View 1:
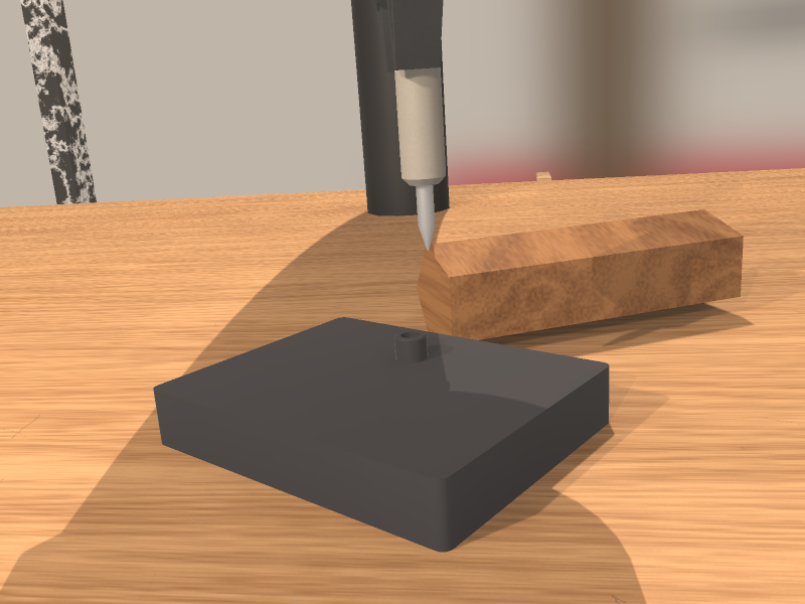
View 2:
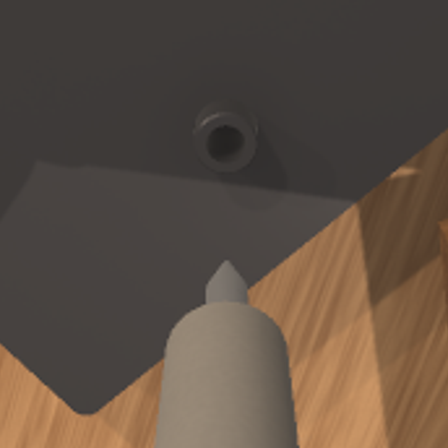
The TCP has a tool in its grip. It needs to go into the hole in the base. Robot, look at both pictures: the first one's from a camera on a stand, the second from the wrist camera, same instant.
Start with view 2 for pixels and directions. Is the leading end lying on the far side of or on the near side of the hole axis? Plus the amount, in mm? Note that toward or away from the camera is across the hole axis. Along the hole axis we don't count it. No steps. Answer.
7 mm to the far side
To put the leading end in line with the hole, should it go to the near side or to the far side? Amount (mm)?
7 mm to the near side
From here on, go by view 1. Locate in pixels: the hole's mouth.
[410, 334]
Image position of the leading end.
[428, 249]
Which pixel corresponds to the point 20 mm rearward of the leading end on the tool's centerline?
[423, 178]
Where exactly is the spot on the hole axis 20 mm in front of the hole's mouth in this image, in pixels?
[405, 267]
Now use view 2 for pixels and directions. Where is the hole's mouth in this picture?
[226, 144]
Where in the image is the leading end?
[226, 263]
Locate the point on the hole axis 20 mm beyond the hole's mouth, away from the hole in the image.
[225, 197]
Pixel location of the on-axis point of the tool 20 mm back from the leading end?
[226, 353]
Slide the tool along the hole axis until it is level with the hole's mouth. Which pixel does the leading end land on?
[226, 187]
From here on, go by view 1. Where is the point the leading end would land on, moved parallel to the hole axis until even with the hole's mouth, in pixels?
[432, 332]
